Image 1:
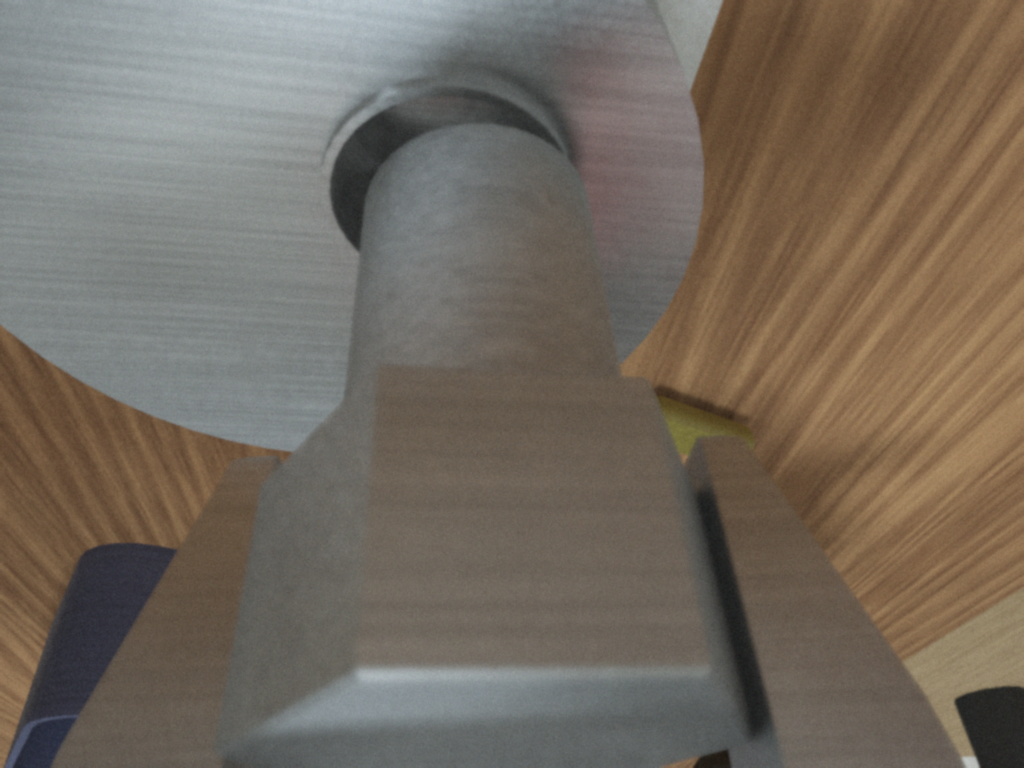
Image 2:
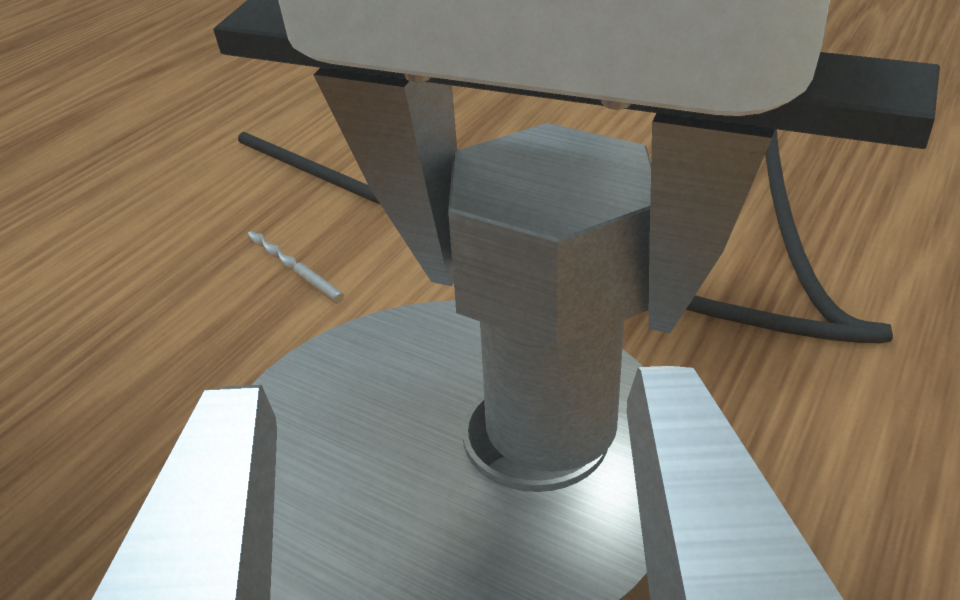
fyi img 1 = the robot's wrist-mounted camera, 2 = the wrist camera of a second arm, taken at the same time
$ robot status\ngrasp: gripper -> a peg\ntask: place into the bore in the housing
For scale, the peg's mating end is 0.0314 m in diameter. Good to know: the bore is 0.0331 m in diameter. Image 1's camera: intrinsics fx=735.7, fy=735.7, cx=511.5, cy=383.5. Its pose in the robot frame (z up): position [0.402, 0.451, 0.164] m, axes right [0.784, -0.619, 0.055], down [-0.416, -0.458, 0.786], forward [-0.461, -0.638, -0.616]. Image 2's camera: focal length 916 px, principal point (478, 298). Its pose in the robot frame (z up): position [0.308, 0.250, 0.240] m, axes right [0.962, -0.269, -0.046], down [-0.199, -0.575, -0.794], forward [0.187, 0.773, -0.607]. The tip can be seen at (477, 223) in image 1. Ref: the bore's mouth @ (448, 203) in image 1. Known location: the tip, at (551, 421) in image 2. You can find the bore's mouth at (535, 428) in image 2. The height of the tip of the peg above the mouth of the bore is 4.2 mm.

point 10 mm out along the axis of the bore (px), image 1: (448, 250)
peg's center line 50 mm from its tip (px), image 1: (491, 554)
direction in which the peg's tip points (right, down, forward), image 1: [-0.05, -0.79, 0.62]
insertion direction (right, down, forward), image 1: [-0.05, -0.79, 0.62]
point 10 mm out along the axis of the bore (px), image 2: (535, 398)
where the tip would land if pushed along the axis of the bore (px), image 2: (551, 434)
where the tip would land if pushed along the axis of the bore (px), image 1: (477, 204)
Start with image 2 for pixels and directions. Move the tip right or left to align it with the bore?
left
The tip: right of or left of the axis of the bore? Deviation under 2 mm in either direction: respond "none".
right
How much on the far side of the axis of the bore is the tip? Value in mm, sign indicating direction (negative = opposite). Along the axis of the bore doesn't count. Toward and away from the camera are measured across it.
-1.8
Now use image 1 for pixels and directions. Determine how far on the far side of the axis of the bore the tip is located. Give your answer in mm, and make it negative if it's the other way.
0.3
